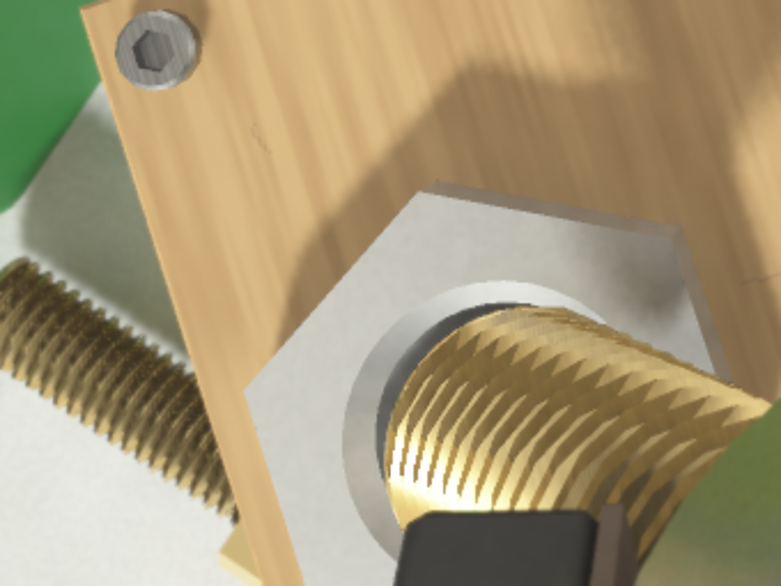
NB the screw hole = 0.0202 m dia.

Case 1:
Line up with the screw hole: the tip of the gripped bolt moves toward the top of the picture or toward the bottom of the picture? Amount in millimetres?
2.6 mm down
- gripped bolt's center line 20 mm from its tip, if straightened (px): (443, 518)
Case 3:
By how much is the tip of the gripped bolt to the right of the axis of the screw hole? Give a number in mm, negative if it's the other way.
3.5
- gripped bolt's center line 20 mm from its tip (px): (611, 500)
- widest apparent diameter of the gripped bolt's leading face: 266 px
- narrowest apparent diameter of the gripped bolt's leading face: 226 px
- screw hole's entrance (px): (498, 438)
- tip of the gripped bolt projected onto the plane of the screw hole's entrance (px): (543, 404)
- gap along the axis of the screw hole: 10.5 mm
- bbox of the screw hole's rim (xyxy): [368, 307, 627, 570]
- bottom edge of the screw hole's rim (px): (495, 570)
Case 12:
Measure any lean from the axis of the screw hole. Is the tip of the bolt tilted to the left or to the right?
The tip is tilted to the left.
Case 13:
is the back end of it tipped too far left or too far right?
right
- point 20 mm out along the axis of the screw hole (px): (430, 512)
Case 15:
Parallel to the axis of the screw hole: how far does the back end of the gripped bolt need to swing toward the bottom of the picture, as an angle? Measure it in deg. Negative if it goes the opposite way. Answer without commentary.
1
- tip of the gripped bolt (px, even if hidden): (513, 439)
